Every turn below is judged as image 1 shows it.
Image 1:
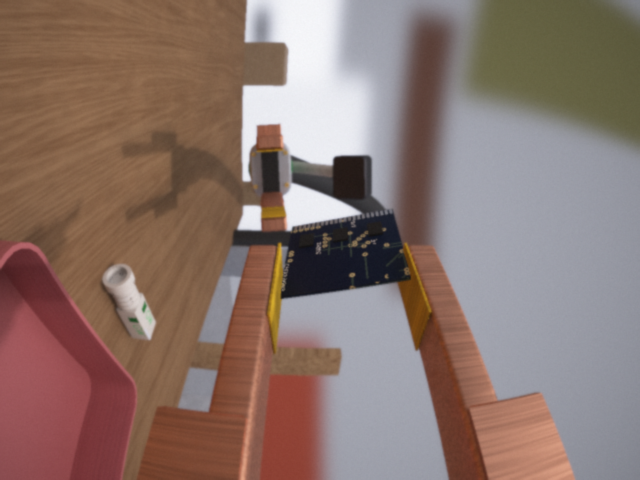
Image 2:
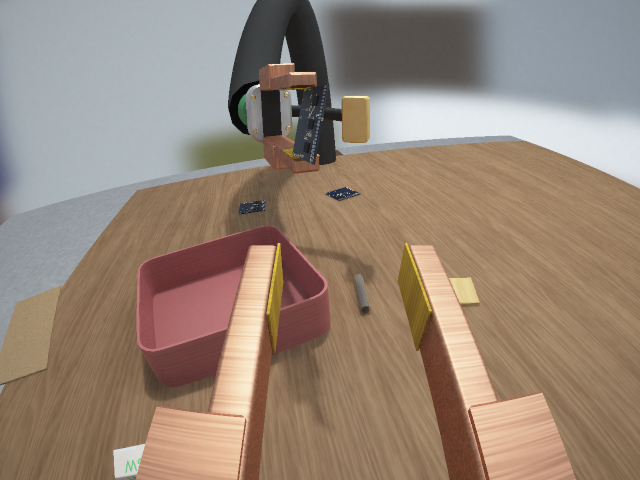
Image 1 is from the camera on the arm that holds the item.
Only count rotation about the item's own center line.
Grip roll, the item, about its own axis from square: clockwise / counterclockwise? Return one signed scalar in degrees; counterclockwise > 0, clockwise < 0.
+14
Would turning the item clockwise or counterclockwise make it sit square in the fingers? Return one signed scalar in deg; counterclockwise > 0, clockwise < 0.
-14
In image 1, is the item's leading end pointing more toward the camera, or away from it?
away
